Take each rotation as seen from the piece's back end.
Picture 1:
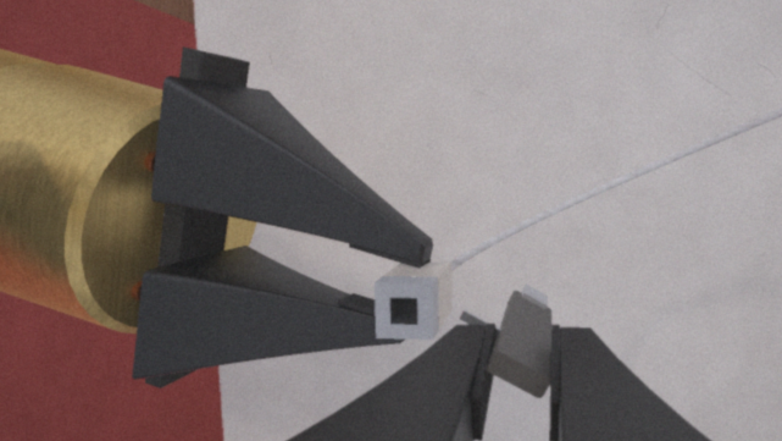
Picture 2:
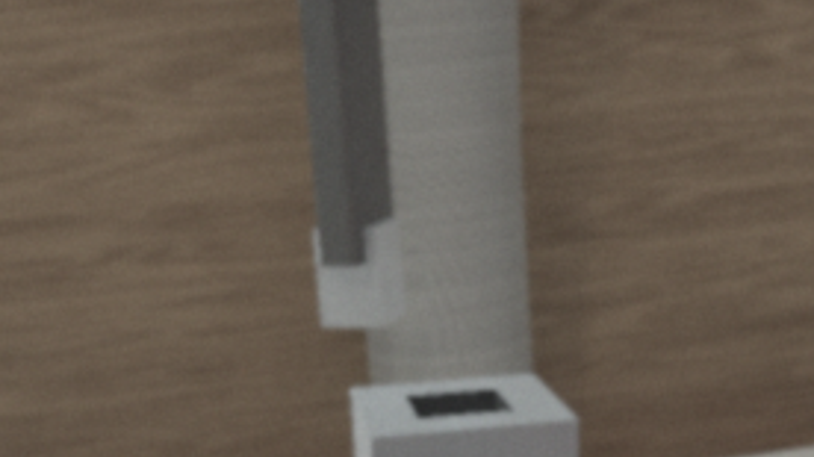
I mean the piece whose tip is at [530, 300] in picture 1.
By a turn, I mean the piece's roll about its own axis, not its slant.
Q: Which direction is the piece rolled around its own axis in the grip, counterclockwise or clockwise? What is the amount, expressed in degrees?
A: Clockwise, 27.8°

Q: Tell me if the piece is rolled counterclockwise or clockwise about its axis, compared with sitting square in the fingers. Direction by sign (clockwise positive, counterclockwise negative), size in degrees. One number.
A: 27.8
